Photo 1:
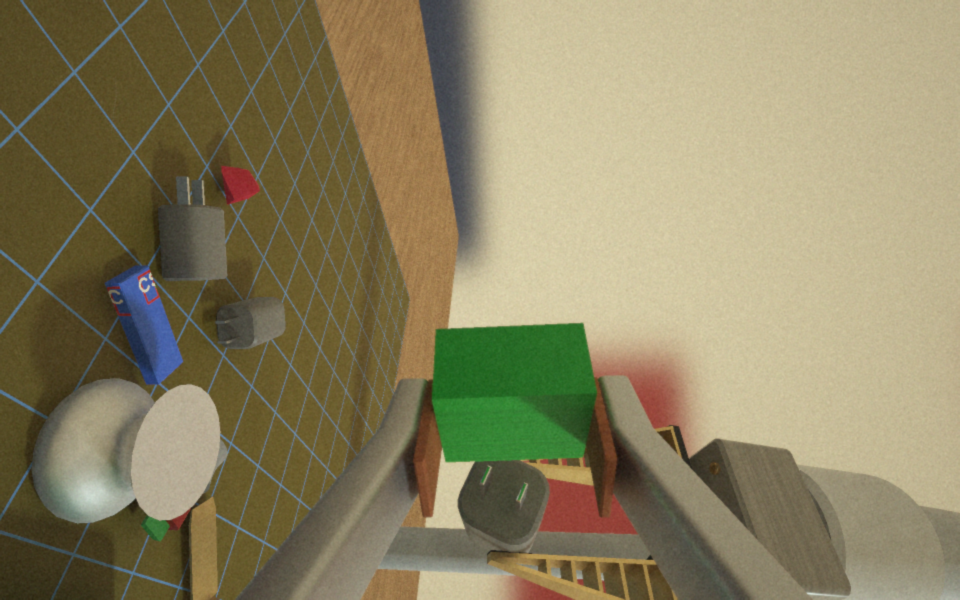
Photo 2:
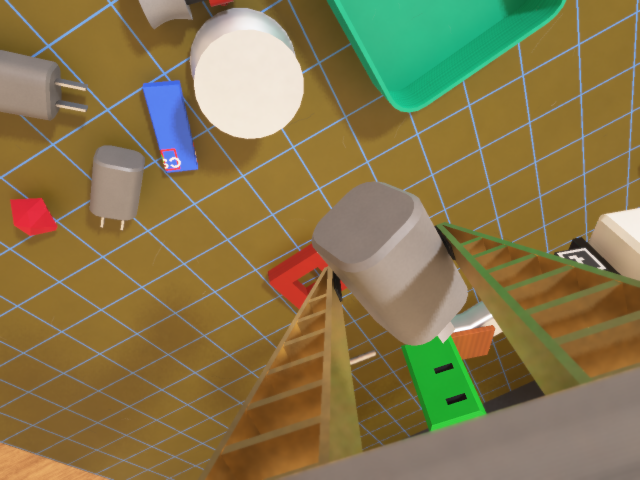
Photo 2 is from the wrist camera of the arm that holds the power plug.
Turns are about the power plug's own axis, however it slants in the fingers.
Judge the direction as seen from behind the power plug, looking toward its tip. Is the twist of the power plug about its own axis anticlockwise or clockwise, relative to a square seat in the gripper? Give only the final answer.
Anticlockwise
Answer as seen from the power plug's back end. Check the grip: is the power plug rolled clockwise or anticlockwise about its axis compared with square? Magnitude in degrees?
27° anticlockwise
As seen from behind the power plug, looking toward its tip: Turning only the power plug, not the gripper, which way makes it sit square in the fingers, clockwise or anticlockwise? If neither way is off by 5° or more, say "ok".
Clockwise
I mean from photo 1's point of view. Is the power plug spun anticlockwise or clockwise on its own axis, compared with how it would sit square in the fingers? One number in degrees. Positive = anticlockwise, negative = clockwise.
-27
